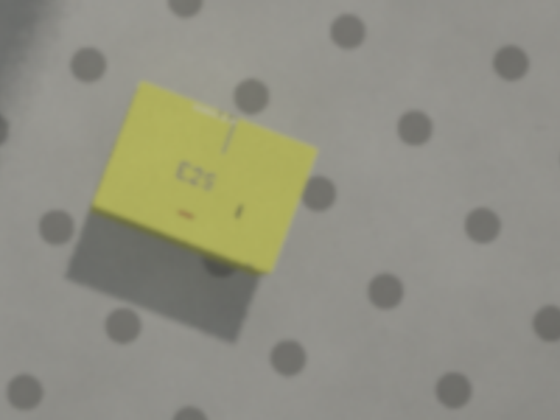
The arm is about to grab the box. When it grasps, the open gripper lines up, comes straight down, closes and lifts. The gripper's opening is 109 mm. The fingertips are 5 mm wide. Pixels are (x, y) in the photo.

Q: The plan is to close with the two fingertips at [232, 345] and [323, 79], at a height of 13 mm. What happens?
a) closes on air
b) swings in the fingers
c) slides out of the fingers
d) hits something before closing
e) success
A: e
